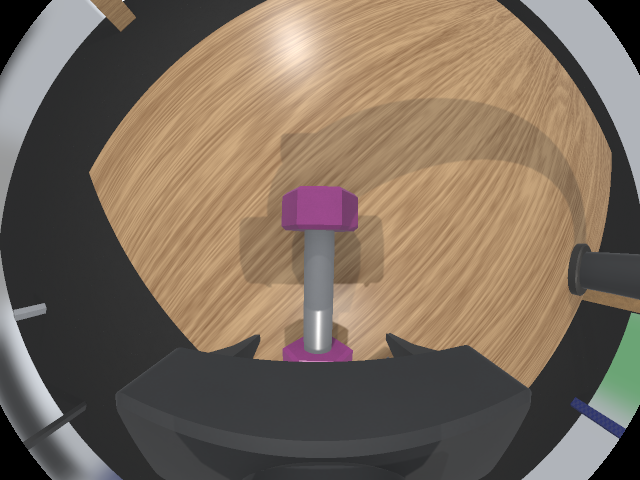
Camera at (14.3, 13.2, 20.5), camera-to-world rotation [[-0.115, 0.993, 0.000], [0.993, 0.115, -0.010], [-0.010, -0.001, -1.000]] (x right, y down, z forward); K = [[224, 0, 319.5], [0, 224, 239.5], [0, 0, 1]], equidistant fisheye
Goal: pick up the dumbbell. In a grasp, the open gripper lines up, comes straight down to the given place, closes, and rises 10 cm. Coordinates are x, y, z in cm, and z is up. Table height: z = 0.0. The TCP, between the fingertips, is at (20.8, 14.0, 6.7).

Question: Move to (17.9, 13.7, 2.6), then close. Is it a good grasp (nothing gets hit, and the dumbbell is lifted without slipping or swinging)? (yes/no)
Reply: yes

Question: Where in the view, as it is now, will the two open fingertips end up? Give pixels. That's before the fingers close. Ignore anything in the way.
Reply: (271, 285) and (374, 284)

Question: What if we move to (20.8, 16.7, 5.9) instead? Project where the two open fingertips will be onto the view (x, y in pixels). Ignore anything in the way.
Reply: (301, 339) and (417, 332)

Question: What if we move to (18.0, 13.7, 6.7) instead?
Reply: (258, 298) and (389, 297)

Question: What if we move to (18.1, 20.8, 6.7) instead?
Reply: (367, 313) and (473, 302)

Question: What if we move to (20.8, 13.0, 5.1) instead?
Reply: (252, 326) and (367, 327)

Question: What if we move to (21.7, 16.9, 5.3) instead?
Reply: (302, 347) and (413, 340)

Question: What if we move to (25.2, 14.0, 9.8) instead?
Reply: (247, 412) and (382, 414)

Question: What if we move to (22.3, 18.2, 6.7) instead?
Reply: (319, 365) and (433, 354)

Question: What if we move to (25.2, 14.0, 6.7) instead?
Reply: (259, 387) and (373, 387)
